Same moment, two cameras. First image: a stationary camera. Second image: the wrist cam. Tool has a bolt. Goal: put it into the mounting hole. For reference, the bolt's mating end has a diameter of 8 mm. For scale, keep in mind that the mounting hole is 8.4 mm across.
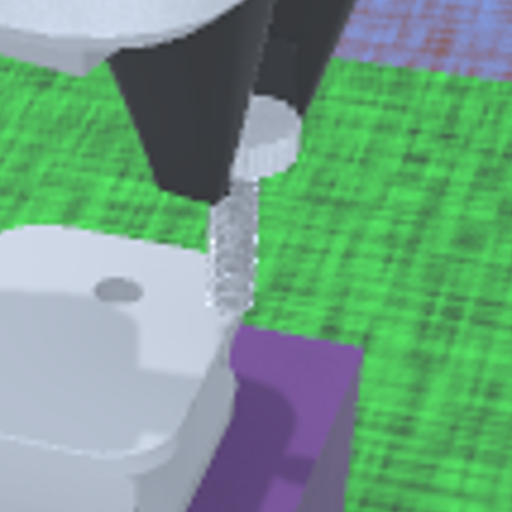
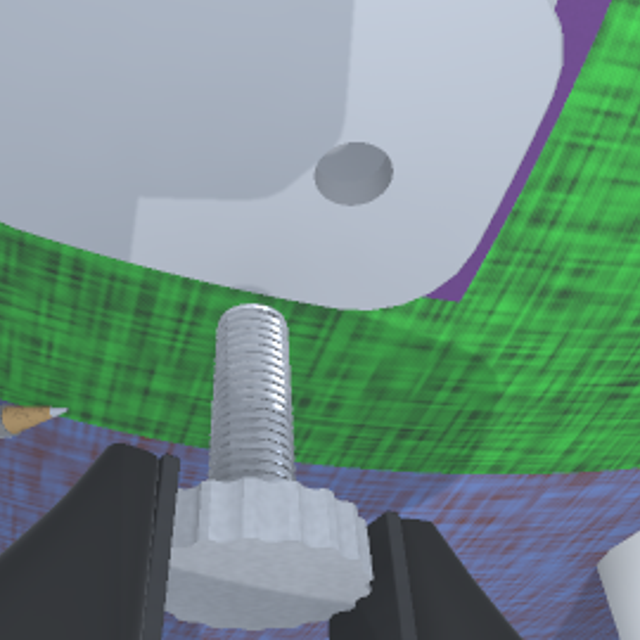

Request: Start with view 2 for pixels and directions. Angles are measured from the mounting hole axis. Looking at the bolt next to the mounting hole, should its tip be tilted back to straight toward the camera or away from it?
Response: Its tip should be tilted back toward the camera.
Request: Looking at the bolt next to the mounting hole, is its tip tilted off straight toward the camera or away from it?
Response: Its tip is tilted off away from the camera.
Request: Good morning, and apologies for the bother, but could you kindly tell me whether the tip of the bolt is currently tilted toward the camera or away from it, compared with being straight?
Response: Away
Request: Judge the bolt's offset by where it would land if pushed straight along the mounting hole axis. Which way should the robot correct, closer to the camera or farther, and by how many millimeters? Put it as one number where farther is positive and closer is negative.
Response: -17.0 mm
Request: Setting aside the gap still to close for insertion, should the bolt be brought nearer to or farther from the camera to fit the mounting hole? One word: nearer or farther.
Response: nearer
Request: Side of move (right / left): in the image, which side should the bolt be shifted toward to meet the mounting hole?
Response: Right
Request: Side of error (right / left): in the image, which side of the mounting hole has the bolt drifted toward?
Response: Left
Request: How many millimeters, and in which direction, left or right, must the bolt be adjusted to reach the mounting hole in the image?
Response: 11.8 mm, right
